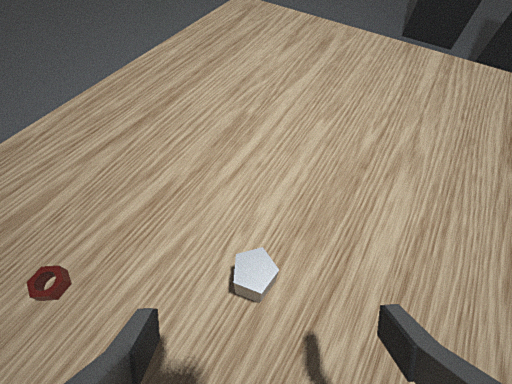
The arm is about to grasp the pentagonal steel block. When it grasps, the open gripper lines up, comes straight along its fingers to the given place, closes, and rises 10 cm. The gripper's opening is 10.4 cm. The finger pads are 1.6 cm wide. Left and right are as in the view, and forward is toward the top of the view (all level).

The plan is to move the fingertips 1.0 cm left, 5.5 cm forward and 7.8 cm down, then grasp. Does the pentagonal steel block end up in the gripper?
Yes.

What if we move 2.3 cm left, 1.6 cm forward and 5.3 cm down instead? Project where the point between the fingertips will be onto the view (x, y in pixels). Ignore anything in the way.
(229, 306)

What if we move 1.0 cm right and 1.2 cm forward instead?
(288, 294)

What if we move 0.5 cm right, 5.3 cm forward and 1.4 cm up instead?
(277, 210)

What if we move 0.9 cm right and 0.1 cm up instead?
(289, 321)
